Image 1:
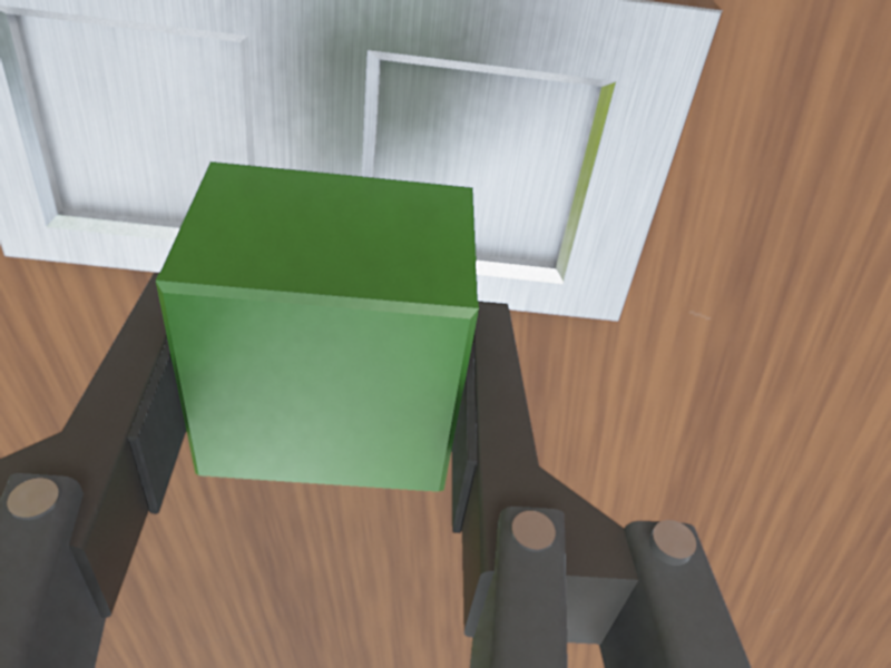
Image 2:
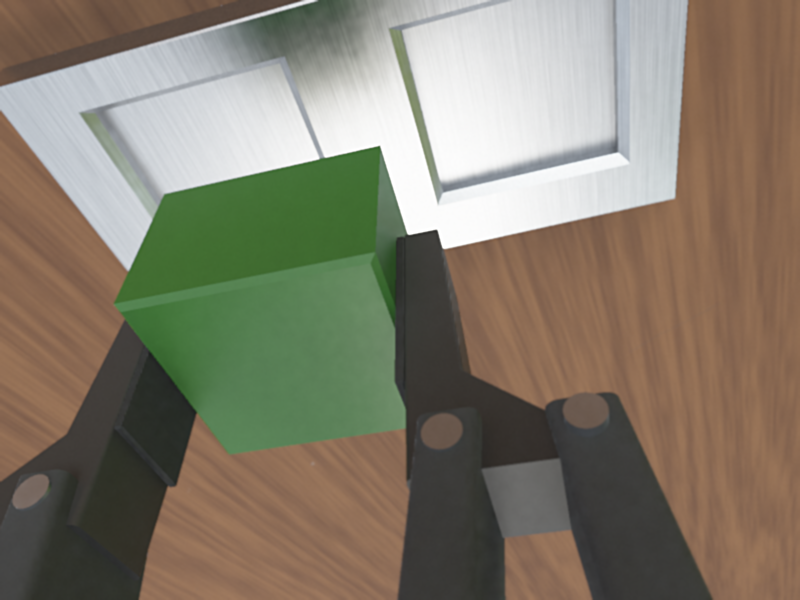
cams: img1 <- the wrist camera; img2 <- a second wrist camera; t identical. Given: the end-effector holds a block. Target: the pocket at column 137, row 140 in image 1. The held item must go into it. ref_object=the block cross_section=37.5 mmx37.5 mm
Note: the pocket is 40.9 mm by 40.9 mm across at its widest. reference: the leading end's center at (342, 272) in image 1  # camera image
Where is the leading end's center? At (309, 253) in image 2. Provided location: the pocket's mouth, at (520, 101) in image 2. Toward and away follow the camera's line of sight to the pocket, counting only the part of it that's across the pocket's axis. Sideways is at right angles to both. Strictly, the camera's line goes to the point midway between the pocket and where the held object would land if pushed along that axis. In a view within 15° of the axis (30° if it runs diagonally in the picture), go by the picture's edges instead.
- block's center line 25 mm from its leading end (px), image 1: (322, 386)
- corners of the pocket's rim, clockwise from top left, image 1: (0, 16), (237, 45), (250, 241), (53, 220)
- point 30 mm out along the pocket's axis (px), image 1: (72, 219)
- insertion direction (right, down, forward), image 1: [0.03, -0.63, 0.77]
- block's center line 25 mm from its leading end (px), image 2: (292, 356)
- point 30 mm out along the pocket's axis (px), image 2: (548, 190)
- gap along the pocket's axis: 34 mm
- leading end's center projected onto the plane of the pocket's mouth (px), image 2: (317, 145)
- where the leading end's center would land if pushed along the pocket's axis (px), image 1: (365, 173)

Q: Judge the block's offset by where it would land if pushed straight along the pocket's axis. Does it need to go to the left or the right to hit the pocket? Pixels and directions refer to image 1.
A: left

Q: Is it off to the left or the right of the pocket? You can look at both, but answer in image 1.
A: right

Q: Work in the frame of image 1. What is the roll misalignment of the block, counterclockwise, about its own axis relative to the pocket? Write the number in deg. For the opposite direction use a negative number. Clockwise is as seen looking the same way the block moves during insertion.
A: 0

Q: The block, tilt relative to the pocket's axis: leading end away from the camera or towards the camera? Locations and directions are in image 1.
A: towards

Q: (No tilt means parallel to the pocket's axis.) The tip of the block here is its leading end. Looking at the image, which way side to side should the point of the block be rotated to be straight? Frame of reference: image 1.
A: Right

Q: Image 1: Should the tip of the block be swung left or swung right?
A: It should be swung right.

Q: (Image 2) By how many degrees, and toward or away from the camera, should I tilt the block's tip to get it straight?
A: 4 degrees, toward the camera.

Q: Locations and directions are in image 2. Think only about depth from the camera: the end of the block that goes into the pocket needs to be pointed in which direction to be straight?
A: Toward the camera
